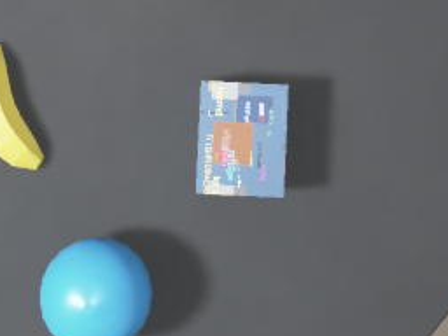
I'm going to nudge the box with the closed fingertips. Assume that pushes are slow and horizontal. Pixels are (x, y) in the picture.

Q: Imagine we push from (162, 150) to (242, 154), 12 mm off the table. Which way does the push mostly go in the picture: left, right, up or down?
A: right

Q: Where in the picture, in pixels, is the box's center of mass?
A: (241, 136)

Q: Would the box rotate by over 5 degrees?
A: Yes
